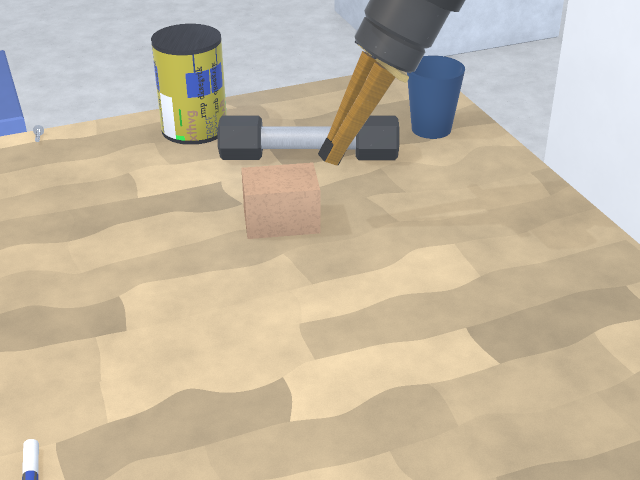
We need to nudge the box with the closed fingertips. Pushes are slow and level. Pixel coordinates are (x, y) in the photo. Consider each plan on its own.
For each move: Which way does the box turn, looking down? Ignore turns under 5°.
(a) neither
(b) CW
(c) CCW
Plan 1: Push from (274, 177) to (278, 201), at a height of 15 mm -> a
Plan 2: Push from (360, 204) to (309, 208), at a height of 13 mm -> a
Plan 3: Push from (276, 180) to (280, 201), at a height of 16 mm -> a
